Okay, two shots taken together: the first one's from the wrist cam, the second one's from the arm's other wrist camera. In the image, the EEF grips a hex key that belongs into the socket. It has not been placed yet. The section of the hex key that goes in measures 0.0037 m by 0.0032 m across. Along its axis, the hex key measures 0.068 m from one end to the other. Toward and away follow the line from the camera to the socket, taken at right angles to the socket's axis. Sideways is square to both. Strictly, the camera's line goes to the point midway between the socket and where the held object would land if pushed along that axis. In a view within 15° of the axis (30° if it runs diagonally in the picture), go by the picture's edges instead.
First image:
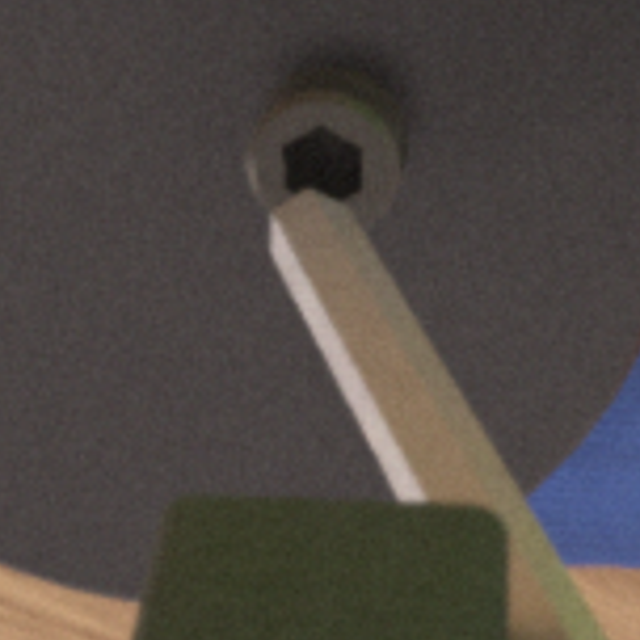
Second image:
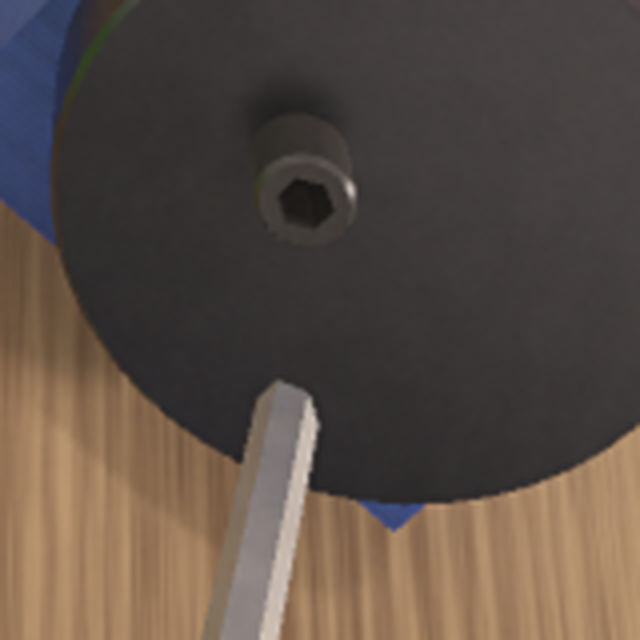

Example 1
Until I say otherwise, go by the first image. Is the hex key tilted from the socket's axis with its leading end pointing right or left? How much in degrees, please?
15 degrees left
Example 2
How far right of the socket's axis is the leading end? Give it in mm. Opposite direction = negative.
0.3
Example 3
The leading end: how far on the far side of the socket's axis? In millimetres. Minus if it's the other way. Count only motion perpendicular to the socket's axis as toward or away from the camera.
-2.7
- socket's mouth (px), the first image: (322, 168)
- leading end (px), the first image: (309, 229)
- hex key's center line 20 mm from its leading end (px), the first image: (404, 398)
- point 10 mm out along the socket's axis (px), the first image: (298, 237)
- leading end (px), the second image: (288, 409)
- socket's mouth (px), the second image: (305, 204)
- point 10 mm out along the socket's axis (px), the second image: (319, 316)
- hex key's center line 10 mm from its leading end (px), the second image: (264, 520)
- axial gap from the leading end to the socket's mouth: 16.2 mm
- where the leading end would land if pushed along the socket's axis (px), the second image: (268, 215)
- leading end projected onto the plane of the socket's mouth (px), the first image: (346, 117)
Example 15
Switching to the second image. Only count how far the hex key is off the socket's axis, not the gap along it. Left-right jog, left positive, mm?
-2.6 mm
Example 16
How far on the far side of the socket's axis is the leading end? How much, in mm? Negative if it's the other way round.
0.8
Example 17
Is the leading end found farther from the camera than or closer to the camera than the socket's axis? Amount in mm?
0.8 mm farther
